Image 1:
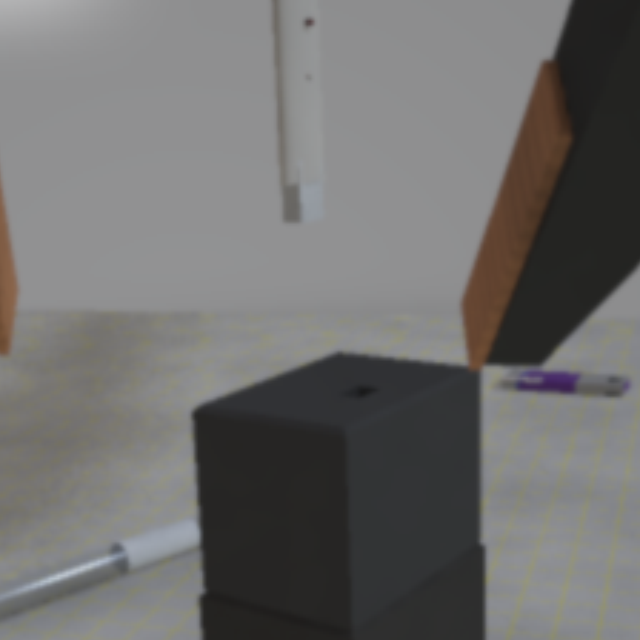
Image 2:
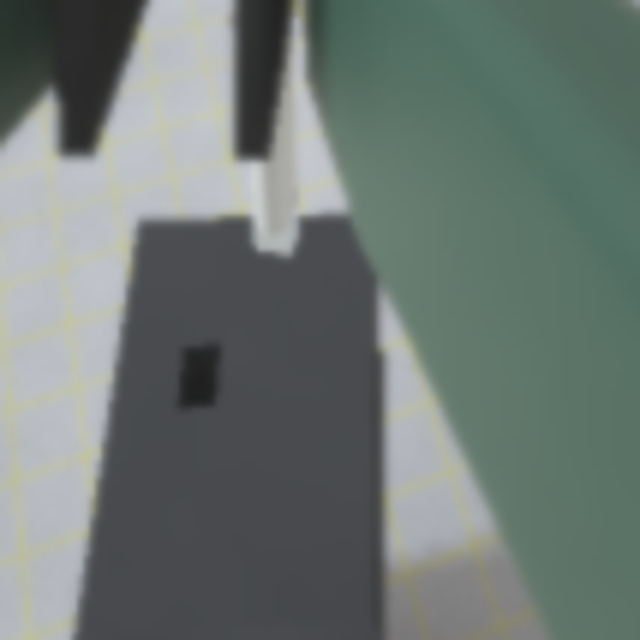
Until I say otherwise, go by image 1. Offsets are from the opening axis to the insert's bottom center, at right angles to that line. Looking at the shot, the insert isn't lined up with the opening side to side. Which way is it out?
Left
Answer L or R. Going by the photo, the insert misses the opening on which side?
L
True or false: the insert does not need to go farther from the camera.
True
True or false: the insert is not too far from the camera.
False
